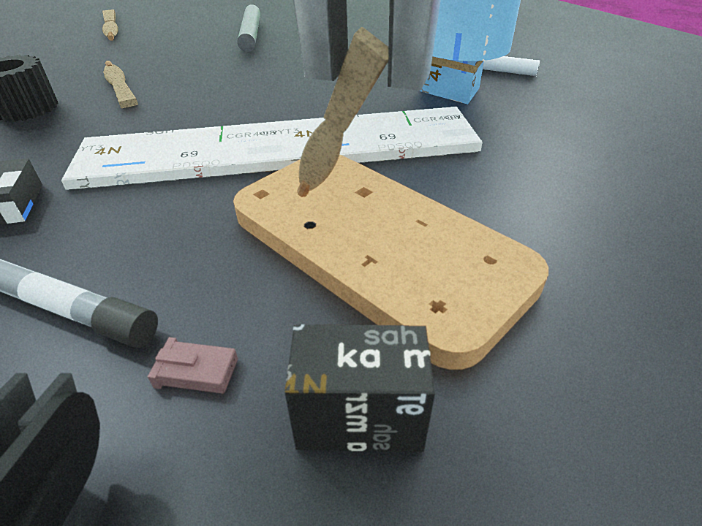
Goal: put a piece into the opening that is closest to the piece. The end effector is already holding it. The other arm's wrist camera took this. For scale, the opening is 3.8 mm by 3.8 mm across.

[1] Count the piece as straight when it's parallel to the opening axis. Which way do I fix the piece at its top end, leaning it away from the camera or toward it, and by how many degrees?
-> Away from the camera, 27°
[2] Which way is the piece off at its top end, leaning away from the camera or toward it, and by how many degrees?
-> Toward the camera, 27°
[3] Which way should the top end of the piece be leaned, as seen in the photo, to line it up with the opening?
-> Left
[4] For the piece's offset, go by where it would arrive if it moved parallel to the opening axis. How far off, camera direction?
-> 5.7 mm too far from the camera.
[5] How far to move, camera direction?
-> 5.7 mm toward the camera.
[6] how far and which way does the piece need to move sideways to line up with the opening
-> 1.5 mm right
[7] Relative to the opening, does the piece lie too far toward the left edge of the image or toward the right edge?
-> It lies too far toward the left edge.
